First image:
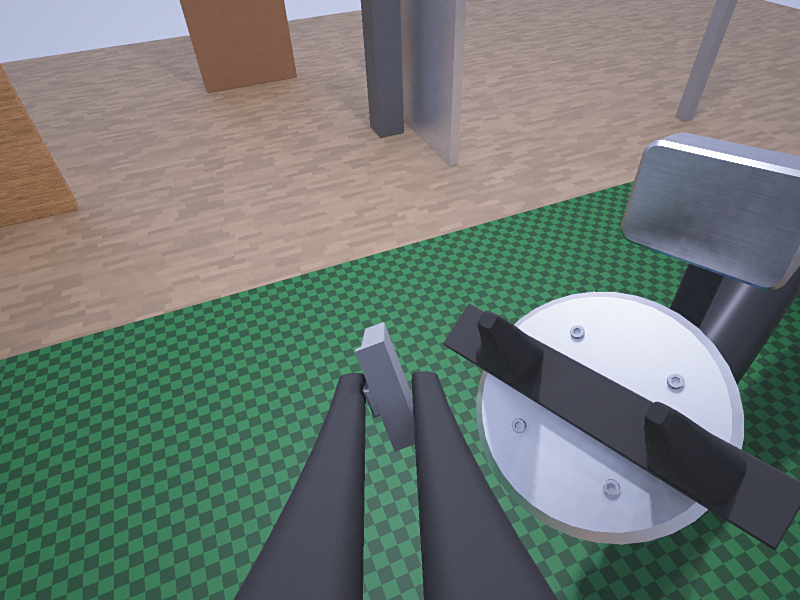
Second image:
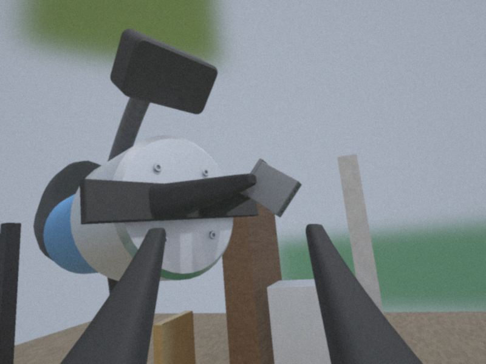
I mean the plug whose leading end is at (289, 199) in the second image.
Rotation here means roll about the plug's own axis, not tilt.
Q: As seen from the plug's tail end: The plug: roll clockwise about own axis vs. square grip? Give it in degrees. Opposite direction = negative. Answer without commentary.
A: -19

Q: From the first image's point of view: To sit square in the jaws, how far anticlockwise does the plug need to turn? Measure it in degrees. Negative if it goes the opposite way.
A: -19

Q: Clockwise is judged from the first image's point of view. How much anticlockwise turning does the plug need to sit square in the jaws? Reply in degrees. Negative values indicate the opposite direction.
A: -19

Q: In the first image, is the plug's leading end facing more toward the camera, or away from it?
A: away

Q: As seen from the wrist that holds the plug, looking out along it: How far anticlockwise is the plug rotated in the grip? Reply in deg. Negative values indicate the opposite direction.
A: 19
